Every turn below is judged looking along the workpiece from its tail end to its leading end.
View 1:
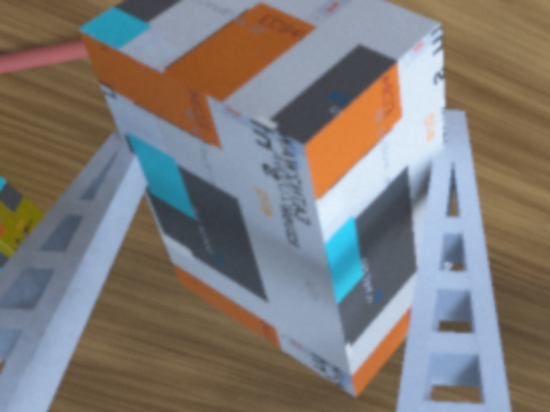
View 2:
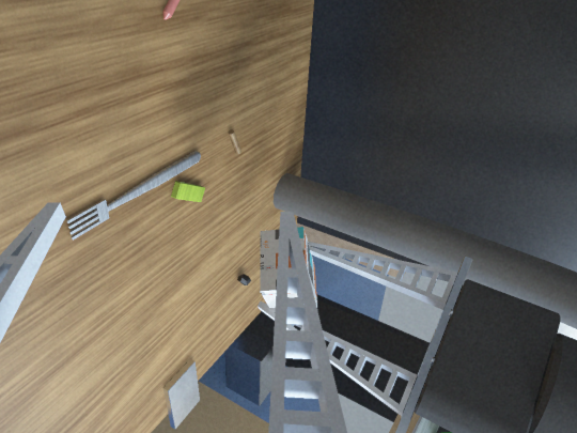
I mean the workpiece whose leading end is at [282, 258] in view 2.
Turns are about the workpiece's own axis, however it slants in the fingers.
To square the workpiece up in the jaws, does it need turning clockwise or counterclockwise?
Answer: Counterclockwise

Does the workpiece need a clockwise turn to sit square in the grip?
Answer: No
